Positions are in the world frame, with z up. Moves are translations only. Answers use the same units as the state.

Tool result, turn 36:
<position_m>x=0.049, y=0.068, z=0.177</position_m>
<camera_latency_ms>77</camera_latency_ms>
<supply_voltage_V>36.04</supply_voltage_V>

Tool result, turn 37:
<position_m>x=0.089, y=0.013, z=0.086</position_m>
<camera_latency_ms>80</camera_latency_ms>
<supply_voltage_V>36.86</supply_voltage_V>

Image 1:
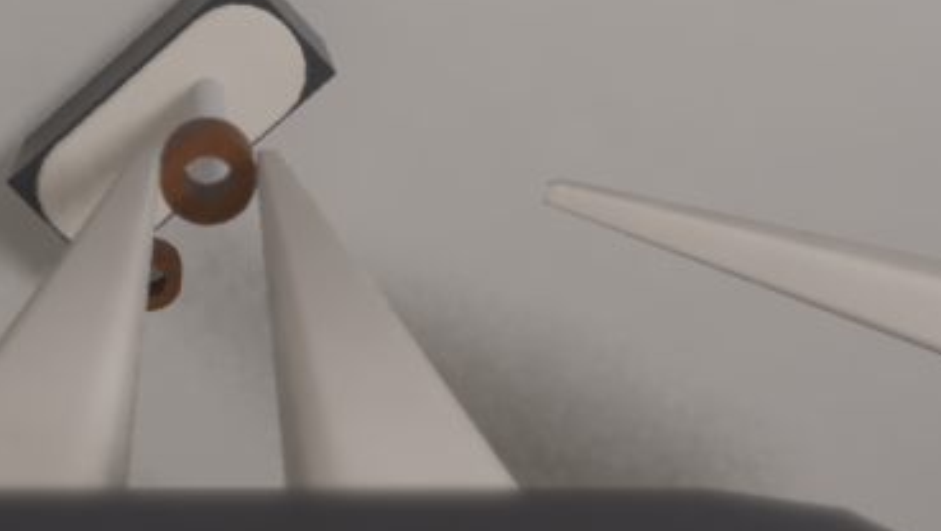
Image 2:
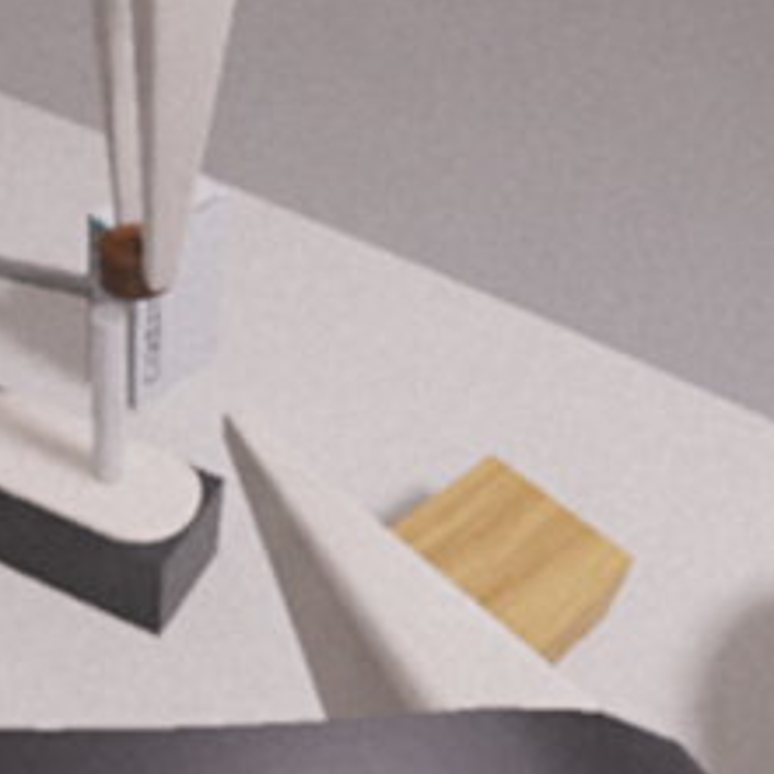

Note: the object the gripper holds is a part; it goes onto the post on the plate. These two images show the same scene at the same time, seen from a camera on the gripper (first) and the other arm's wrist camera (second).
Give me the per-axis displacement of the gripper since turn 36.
x=0.040, y=-0.055, z=-0.091
